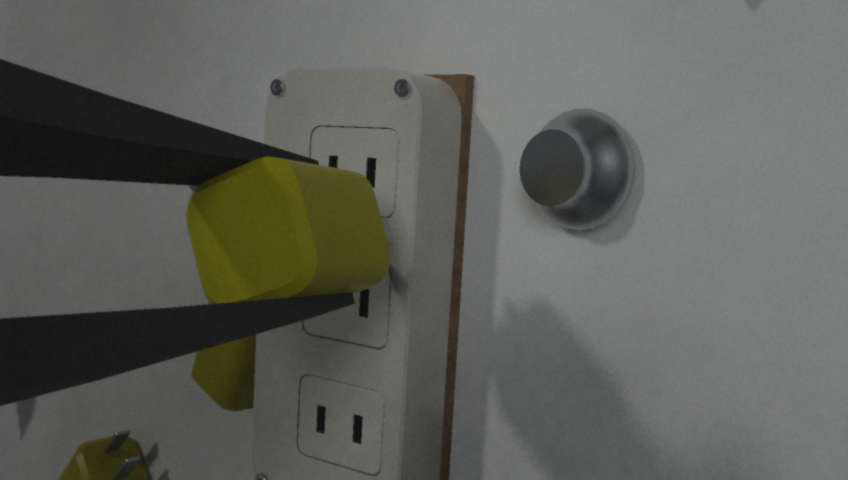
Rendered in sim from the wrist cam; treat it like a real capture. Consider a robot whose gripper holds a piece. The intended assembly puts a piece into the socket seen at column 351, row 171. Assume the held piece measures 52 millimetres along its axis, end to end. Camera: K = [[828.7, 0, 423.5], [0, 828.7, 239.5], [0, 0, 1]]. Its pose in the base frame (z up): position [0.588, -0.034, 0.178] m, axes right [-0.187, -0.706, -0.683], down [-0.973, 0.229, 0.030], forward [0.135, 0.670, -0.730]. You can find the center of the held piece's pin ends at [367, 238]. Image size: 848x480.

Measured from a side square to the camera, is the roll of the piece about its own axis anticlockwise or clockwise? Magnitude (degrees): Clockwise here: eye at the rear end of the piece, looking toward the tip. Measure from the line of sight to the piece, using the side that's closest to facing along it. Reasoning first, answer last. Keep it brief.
Across its tip, its midline runs from [363, 226] to [370, 250]
Square to the camera, that would run from [367, 226] to [366, 251]
So it's rolled about 19° anticlockwise
Answer: anticlockwise, 19°
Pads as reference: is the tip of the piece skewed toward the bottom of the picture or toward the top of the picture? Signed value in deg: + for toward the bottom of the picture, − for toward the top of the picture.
-1
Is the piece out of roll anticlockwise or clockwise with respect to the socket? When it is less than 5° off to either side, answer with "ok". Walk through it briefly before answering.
Across its tip, its midline runs from [363, 226] to [370, 250]
Matched to the socket, that would run from [368, 226] to [365, 251]
So it's rolled about 23° anticlockwise
Answer: anticlockwise
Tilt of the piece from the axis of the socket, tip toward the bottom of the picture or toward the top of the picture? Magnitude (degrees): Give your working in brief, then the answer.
Tip at [367, 238]
50 mm back along its center line: [247, 236]
If it were straight, that would be at [221, 251]
The difference has a component of 15.0 px toward the top of the picture
At about 5.05 px/mm, that's 15.0 / 5.05 = 3.0 mm
Its rear end leans asin(3.0 / 50) = 3° that way, so its tip points toward the bottom of the picture
Answer: down, 3°
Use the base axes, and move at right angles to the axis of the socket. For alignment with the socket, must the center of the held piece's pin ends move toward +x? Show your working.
Move toward the bottom of the picture ≈ -17.6 mm, along [-0.97, 0.24, -0.02]
Move further from the camera ≈ 11.9 mm, along [0.23, 0.95, 0.20]
x: -17.6 × -0.97 + 11.9 × 0.23 = 19.8 mm
Answer: yes
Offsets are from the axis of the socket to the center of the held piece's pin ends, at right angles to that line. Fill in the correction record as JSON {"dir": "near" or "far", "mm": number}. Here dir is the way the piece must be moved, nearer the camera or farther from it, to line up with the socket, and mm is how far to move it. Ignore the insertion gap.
{"dir": "far", "mm": 11.9}
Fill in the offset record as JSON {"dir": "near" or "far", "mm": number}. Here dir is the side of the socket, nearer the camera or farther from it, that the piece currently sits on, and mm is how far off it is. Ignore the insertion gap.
{"dir": "near", "mm": 11.9}
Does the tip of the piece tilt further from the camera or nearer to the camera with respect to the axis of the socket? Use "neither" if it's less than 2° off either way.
further
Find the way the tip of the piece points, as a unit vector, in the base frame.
[0.04, 0.33, -0.94]
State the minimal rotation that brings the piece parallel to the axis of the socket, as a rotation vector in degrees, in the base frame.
[-8, -1, -1]
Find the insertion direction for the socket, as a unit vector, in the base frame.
[0.07, 0.19, -0.98]
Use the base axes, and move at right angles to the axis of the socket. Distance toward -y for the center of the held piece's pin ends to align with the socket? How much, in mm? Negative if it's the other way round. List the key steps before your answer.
Move toward the bottom of the picture ≈ -17.6 mm, along [-0.97, 0.24, -0.02]
Move further from the camera ≈ 11.9 mm, along [0.23, 0.95, 0.20]
y: -17.6 × 0.24 + 11.9 × 0.95 = 7.1 mm
Answer: -7.1
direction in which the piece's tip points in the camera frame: [0.40, 0.01, 0.91]
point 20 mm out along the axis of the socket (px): [303, 169]
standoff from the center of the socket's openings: 10.3 mm
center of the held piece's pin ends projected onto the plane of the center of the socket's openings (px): [390, 236]
